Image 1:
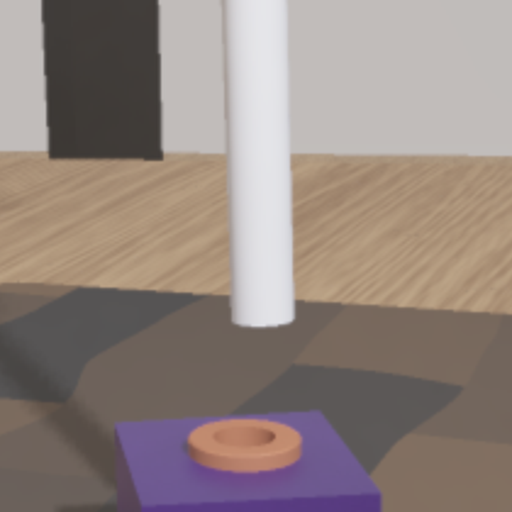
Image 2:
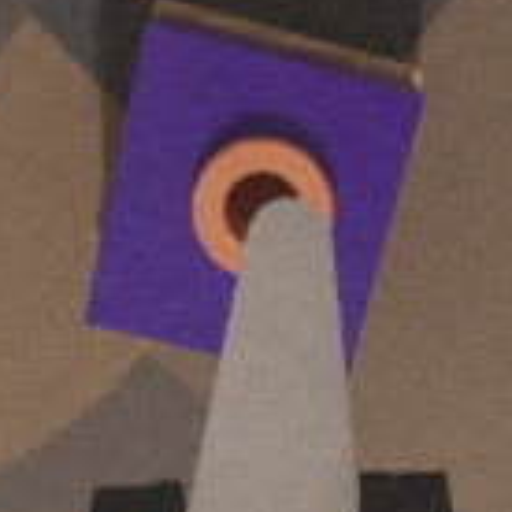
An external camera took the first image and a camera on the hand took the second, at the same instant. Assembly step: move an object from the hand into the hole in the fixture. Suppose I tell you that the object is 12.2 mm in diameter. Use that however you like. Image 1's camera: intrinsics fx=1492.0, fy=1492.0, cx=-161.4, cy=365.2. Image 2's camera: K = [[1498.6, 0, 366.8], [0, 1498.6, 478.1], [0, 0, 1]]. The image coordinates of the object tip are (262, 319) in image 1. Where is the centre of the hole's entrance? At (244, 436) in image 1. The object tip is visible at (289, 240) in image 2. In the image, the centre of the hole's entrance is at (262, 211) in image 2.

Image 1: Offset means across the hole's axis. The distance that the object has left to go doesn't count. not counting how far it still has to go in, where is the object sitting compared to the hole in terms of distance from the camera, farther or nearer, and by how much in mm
farther, 2.2 mm
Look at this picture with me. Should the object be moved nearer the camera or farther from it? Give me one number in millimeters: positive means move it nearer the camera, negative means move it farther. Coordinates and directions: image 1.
+2.2 mm
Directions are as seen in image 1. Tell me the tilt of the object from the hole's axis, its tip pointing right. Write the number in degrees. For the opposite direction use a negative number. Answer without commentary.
1
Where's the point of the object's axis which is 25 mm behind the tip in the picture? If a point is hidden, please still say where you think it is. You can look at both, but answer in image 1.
(259, 196)
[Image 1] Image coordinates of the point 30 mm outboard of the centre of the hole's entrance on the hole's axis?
(242, 295)
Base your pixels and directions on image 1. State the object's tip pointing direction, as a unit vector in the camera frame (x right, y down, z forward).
[0.10, 0.96, 0.24]
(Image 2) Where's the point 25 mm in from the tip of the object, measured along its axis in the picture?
(287, 274)
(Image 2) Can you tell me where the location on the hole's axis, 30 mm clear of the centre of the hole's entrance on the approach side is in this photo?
(258, 251)
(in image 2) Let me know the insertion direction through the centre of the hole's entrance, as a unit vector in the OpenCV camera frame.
[-0.04, -0.36, 0.93]
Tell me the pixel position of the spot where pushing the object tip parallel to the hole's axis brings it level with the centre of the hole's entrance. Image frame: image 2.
(290, 209)
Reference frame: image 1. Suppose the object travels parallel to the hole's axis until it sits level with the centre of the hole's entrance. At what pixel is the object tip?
(263, 433)
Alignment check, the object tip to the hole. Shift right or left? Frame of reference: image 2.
left
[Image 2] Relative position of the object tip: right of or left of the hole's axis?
right
